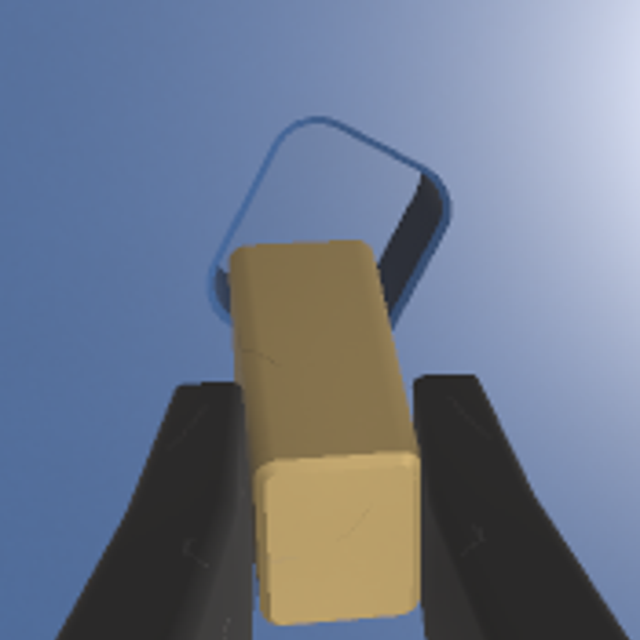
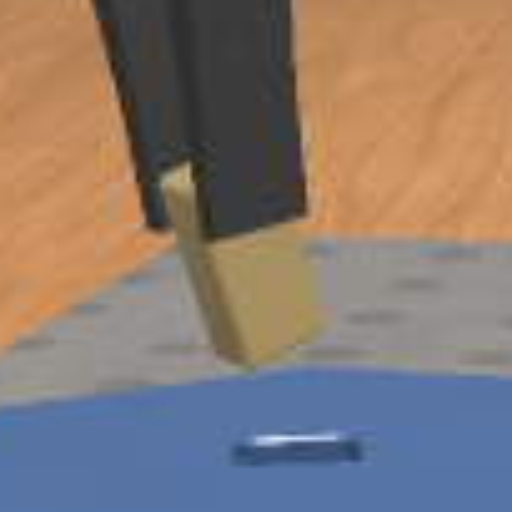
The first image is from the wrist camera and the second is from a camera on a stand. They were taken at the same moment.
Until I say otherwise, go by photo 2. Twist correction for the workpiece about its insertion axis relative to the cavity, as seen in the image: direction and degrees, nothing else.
clockwise 30°

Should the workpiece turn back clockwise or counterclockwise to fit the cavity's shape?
clockwise

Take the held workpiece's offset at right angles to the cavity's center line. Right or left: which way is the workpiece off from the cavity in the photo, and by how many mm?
Left, 3.3 mm

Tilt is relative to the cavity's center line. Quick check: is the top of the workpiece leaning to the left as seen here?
Yes.

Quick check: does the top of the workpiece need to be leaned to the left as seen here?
No.

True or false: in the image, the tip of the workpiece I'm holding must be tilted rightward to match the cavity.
False

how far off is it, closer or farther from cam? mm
farther, 1.9 mm

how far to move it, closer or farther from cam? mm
closer, 1.9 mm

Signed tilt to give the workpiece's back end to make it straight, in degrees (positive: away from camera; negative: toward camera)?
+10°

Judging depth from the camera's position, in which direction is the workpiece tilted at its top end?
Toward the camera's position

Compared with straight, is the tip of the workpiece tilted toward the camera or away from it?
The tip is tilted 10° away from the camera.
